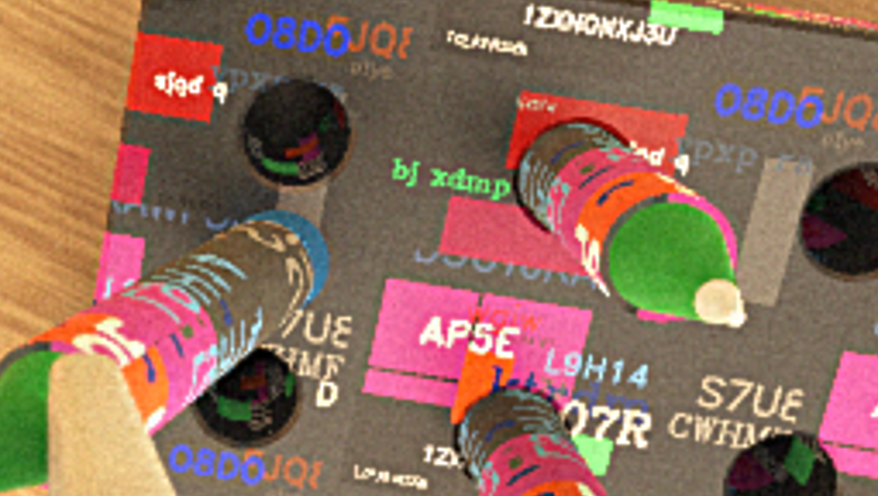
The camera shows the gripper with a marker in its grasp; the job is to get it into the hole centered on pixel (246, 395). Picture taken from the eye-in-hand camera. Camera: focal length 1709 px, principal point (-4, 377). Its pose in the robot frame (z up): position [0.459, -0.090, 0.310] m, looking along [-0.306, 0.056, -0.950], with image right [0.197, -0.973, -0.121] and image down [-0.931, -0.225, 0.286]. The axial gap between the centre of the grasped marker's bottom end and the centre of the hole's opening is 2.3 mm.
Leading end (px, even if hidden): (279, 260)
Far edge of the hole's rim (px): (251, 443)
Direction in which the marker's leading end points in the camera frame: [0.38, -0.22, 0.90]
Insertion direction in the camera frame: [0.12, -0.29, 0.95]
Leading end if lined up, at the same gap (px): (246, 400)
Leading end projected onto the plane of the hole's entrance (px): (279, 256)
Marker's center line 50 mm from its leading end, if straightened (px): (297, 364)
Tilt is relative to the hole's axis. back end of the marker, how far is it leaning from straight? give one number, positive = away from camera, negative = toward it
-5.0°
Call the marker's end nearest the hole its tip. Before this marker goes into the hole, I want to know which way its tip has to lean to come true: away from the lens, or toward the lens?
Toward the lens
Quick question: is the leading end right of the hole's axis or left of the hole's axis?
Right
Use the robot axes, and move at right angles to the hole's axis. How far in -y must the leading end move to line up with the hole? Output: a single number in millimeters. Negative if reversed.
+0.5
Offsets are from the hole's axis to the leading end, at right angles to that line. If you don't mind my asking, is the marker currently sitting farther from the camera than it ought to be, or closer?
closer
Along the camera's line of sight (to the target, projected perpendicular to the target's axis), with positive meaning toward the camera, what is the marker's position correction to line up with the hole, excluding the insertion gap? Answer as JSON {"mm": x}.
{"mm": -19.1}
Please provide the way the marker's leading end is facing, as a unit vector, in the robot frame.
[0.01, -0.27, -0.96]
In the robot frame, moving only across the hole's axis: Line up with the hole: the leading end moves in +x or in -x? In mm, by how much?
-x, 20.1 mm
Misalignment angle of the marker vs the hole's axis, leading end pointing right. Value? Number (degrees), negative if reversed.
+15.0
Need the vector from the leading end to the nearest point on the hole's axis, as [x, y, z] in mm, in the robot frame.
[-20.1, -0.5, 0.0]
